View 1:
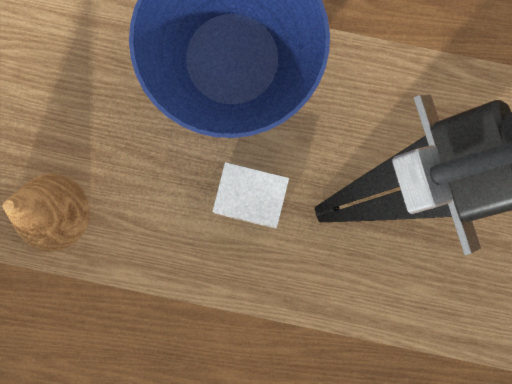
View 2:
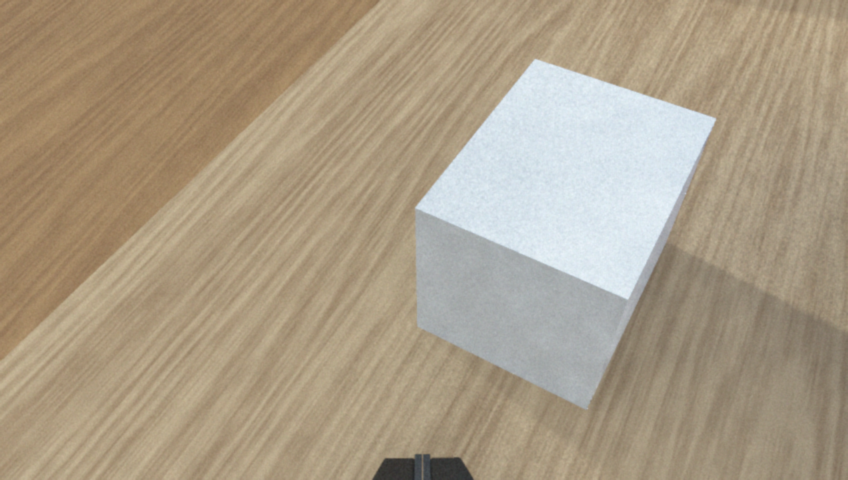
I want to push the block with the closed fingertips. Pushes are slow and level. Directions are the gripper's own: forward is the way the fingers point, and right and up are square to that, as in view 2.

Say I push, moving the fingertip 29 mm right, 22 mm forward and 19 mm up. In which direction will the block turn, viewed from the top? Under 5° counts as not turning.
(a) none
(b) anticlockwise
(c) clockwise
b

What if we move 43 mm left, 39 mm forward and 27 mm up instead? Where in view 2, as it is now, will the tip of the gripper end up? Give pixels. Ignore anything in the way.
[243, 297]

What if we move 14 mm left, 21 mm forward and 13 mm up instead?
[357, 377]

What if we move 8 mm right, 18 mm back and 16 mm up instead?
[472, 440]
